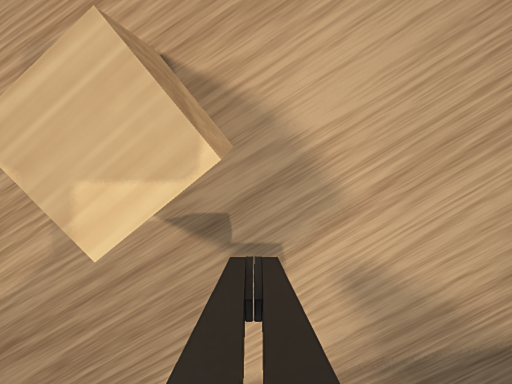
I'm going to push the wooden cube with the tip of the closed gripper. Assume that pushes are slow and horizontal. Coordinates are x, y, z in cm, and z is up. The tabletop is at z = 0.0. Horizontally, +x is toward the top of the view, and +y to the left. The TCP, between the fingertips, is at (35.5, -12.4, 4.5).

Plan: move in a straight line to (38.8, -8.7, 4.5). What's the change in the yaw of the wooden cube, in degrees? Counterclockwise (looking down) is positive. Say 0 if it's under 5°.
0
